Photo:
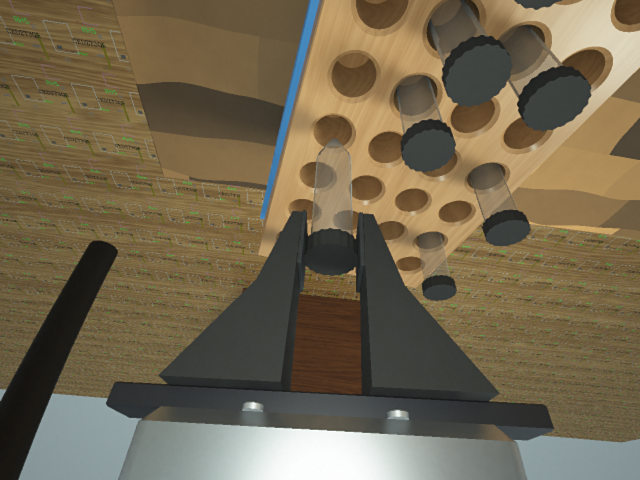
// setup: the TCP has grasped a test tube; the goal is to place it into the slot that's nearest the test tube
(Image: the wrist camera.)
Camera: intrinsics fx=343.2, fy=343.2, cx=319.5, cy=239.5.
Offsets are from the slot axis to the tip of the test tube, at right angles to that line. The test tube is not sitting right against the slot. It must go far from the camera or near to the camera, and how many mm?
Far from the camera, by 1 mm.

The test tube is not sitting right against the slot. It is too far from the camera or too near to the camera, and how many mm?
Too near to the camera, by 1 mm.

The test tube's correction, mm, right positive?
-1 mm

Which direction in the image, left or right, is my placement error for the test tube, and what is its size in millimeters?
Right, 1 mm

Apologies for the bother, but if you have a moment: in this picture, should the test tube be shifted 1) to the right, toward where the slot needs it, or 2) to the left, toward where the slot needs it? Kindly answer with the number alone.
2
